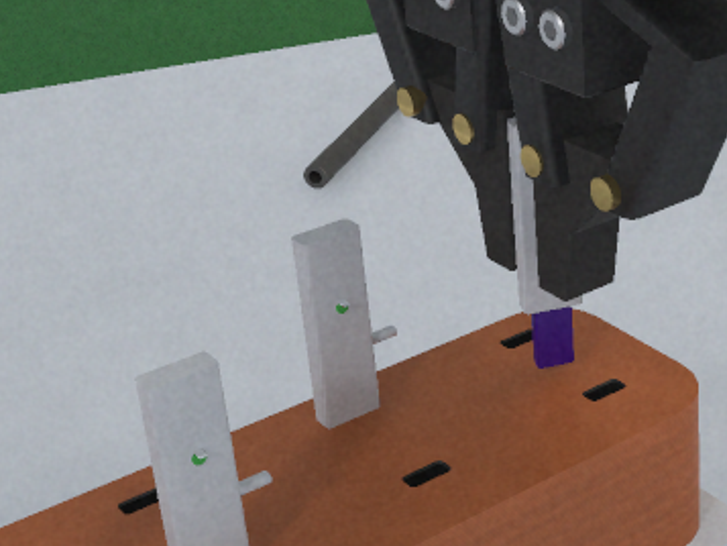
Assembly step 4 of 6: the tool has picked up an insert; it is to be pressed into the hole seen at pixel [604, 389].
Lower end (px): (554, 361)
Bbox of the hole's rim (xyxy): [582, 379, 625, 400]
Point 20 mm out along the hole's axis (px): (599, 271)
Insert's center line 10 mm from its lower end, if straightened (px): (551, 304)
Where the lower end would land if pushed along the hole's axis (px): (554, 373)

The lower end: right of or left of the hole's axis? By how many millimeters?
Left, 7.3 mm

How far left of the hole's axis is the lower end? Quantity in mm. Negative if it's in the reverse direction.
7.3

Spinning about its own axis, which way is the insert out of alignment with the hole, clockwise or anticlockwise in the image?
It's out clockwise.

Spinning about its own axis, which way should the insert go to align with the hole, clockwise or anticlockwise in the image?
It should go anticlockwise.

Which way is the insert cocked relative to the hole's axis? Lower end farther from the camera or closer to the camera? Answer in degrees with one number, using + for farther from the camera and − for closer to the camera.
0

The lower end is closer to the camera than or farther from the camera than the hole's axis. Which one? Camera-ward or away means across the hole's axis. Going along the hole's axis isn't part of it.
Farther

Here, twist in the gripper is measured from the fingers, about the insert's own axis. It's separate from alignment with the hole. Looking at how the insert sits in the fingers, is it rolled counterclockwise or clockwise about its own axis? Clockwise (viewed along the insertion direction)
Clockwise
